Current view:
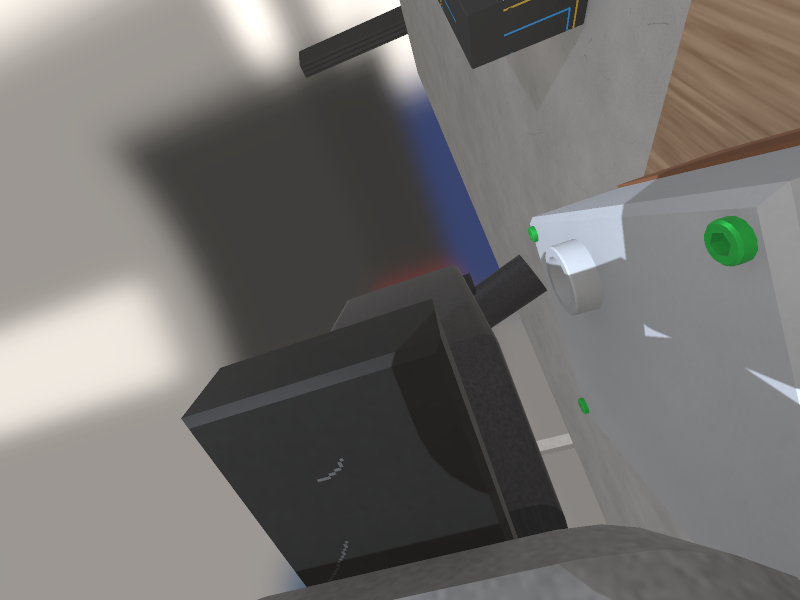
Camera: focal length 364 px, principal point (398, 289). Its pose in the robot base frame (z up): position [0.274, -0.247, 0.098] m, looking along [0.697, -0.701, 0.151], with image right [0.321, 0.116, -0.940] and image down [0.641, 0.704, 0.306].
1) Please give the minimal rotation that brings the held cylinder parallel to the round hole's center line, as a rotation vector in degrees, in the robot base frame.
[8, -19, 0]
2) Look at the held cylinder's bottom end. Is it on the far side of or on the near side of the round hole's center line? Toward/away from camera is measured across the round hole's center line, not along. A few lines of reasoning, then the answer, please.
Leading end at (533, 272), round hole at (559, 281)
Gap along the axis ≈ 3.6 mm
Pushed straight in, it lands at (545, 268)
Its miss has a component of 9.0 px to the far side
Scale that way ≈ 0.95 px/mm
Offset = 9.0 / 0.95 = 9.5 mm
=> Far side
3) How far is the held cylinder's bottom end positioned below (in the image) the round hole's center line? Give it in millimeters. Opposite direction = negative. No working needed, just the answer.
-4.5
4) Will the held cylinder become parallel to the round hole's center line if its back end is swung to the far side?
No
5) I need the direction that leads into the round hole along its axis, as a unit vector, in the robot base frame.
[0.00, 0.00, -1.00]
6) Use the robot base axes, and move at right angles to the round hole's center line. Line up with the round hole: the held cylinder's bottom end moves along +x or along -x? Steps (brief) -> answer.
Move toward the bottom of the picture ≈ 4.5 mm, along [0.64, 0.76, 0.00]
Move to the far side ≈ -9.5 mm, along [0.76, -0.64, 0.00]
x: 4.5 × 0.64 + -9.5 × 0.76 = -4.3 mm
=> -x
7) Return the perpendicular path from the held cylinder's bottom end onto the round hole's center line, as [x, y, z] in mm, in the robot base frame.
[-4.4, 9.6, 0.0]
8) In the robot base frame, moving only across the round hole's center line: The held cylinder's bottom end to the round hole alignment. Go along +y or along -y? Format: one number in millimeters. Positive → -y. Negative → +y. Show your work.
Move toward the bottom of the picture ≈ 4.5 mm, along [0.64, 0.76, 0.00]
Move to the far side ≈ -9.5 mm, along [0.76, -0.64, 0.00]
y: 4.5 × 0.76 + -9.5 × -0.64 = 9.5 mm
=> -9.5
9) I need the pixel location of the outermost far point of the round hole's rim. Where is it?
(553, 282)
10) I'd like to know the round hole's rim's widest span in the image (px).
52 px
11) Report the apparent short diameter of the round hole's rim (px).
14 px
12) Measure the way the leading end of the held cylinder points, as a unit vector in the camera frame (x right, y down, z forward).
[0.76, -0.59, -0.28]
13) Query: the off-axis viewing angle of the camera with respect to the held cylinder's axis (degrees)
88 degrees
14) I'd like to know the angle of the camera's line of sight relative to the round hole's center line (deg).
76 degrees
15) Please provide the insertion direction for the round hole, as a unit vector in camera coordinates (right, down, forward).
[0.94, -0.31, -0.15]
